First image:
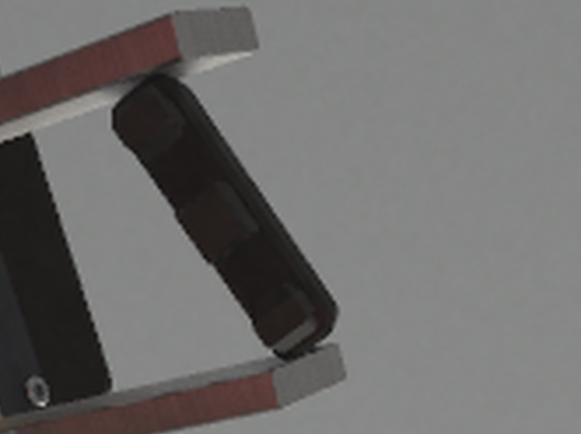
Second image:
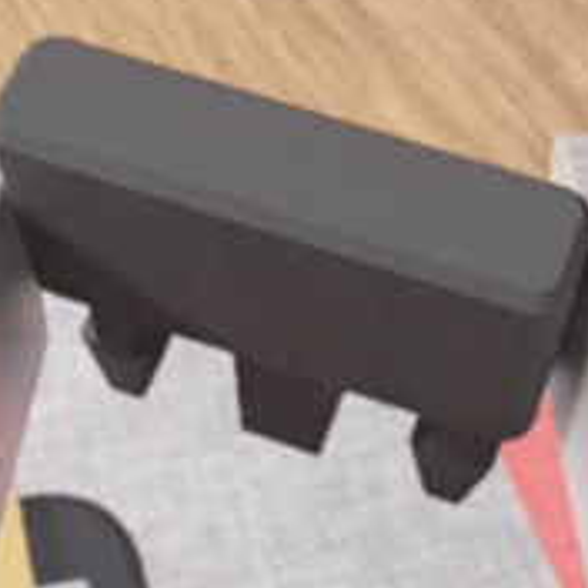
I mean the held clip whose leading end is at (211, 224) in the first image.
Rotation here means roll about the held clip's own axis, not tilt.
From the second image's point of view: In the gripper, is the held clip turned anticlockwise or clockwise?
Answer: clockwise
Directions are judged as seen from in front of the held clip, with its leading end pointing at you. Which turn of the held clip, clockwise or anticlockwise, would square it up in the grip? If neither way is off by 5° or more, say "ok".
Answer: clockwise
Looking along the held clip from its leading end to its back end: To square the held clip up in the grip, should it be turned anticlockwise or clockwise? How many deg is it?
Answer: 20.3° clockwise
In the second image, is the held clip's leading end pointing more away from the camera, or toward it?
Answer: away
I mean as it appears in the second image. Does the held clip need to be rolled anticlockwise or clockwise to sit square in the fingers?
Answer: anticlockwise
